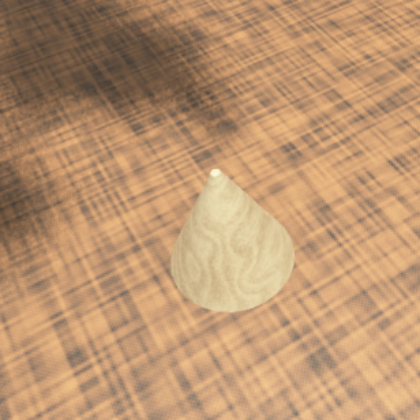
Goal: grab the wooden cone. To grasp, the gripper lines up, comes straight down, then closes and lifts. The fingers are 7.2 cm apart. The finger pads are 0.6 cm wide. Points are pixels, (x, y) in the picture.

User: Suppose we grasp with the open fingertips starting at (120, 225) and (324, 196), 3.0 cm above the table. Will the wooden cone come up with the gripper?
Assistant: Yes
